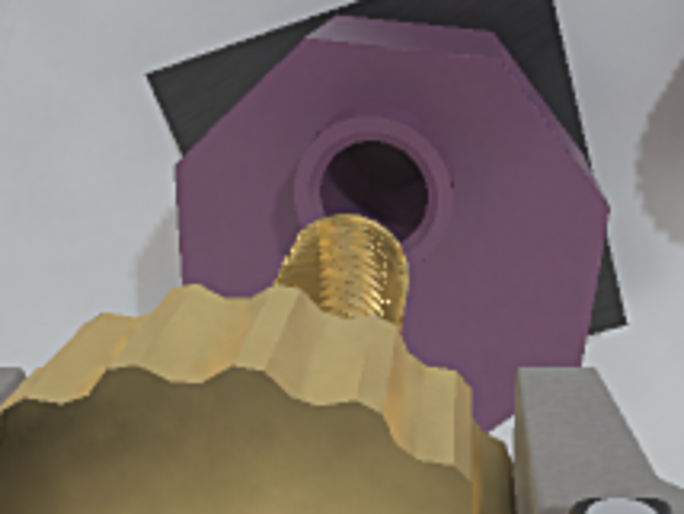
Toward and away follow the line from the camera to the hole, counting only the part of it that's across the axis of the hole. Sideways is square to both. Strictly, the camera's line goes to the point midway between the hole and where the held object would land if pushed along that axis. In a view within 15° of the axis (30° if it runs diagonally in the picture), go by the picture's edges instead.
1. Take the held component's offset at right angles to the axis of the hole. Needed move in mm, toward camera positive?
2.5 mm
